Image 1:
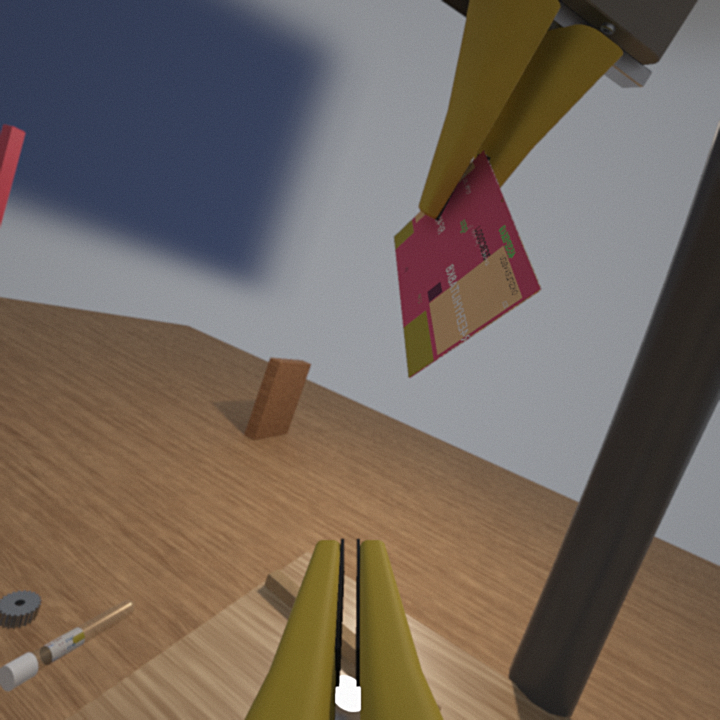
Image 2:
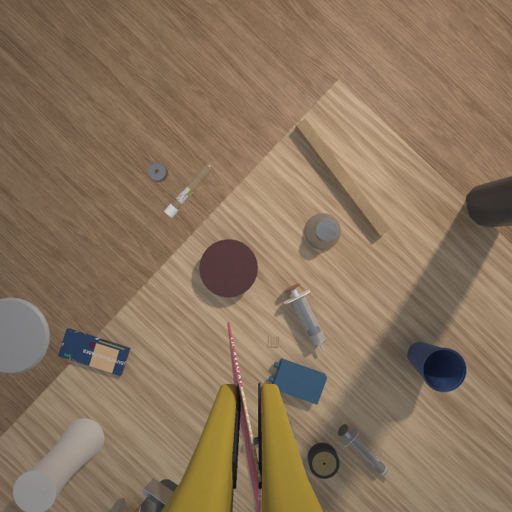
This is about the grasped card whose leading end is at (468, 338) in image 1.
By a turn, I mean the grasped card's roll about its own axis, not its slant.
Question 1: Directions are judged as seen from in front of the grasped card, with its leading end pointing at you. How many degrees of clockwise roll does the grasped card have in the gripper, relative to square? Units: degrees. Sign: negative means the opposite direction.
13

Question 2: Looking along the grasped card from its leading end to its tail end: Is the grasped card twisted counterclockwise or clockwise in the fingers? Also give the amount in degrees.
13° clockwise

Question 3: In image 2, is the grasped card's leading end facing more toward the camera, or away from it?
away

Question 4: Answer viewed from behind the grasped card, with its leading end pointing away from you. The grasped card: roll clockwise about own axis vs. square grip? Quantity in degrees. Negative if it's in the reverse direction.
-13

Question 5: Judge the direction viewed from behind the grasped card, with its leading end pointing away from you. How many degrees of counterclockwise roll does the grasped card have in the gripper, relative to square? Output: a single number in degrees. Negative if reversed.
13
